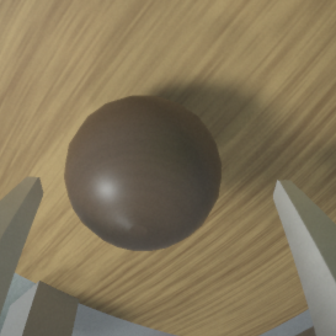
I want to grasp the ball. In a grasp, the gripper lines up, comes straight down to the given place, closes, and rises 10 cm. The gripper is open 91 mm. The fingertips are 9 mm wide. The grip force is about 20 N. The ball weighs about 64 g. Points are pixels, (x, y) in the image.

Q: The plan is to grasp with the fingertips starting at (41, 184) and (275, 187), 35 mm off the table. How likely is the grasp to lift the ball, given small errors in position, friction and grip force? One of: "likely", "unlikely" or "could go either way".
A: likely
